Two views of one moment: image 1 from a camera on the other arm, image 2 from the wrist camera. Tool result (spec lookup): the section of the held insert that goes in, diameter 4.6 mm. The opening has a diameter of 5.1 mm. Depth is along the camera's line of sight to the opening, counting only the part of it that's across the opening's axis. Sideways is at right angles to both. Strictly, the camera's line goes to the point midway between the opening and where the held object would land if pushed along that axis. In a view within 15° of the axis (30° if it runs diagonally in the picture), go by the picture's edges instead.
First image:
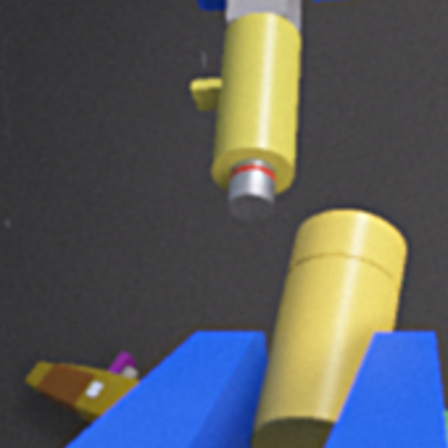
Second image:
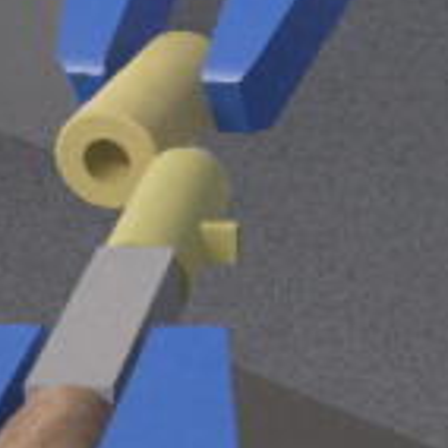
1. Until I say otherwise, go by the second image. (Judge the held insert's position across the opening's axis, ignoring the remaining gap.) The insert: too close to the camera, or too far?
Too close
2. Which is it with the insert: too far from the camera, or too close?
Too close to the camera, 8.2 mm.
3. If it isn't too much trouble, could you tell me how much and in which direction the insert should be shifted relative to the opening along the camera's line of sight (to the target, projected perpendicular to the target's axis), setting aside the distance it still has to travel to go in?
8.2 mm away from the camera
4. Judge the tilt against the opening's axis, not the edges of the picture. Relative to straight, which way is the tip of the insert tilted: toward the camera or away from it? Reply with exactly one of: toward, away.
away
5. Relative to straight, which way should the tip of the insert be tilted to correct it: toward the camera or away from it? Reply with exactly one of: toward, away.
toward
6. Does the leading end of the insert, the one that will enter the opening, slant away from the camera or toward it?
away
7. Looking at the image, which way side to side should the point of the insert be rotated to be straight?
Right
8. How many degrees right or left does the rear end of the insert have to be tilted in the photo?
5.9° left.
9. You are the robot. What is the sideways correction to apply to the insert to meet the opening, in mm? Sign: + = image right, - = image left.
-7.0 mm
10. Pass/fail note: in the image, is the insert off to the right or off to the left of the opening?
Off to the right
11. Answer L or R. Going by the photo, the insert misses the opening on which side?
R
